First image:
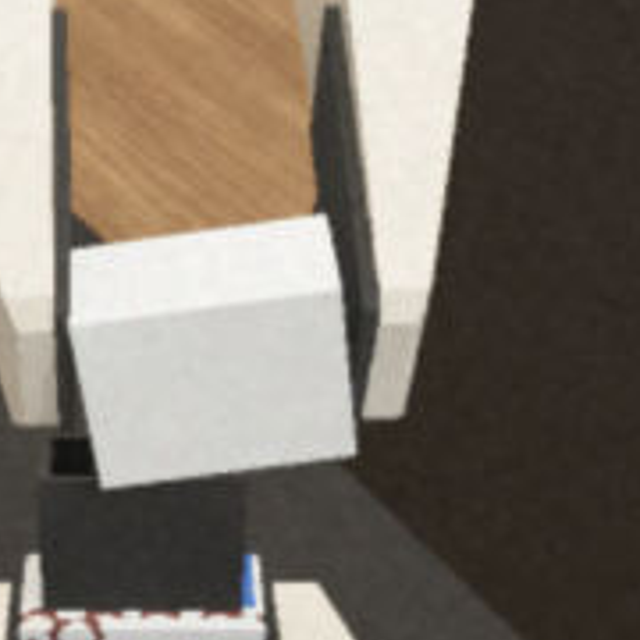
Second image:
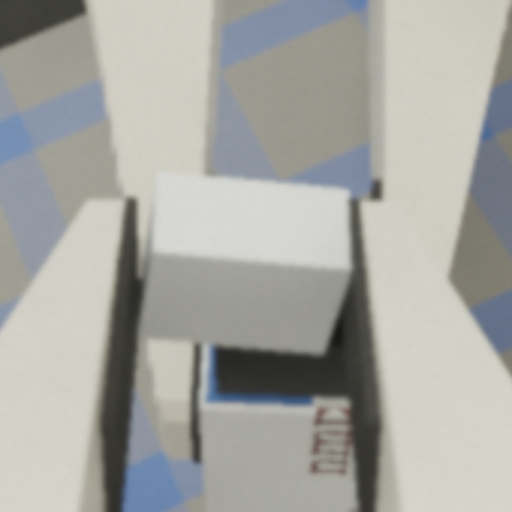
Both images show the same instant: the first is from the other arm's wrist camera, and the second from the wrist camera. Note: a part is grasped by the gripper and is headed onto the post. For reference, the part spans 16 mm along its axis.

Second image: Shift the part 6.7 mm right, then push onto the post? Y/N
No. Swing the part's tail end 8.3° left and 6.7° towards the camera, pivoting on its leading end. Then make that move, and slide it straight on.
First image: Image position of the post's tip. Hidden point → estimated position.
(142, 456)
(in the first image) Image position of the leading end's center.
(224, 434)
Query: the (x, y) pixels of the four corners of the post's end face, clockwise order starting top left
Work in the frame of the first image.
(40, 433), (243, 433), (247, 479), (36, 479)
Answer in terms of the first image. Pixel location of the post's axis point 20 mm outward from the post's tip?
(142, 236)
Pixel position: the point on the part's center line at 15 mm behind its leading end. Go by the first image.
(202, 283)
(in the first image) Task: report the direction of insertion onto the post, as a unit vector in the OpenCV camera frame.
[0.00, 0.85, 0.53]
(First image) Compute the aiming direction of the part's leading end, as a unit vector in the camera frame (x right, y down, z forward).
[0.14, 0.77, 0.62]
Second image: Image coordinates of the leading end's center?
(230, 308)
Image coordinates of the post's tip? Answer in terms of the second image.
(291, 318)
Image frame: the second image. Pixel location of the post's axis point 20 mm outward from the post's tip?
(296, 227)
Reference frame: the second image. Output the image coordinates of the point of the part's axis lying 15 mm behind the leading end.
(251, 227)
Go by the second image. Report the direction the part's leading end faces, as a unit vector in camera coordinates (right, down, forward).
[-0.15, 0.67, 0.73]
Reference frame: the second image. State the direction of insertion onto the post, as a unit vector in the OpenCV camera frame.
[0.00, 0.59, 0.81]
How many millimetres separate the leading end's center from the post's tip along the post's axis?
2.1 mm
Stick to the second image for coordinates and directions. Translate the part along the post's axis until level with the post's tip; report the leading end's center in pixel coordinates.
(231, 316)
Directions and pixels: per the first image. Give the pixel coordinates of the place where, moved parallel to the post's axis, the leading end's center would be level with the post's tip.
(223, 455)
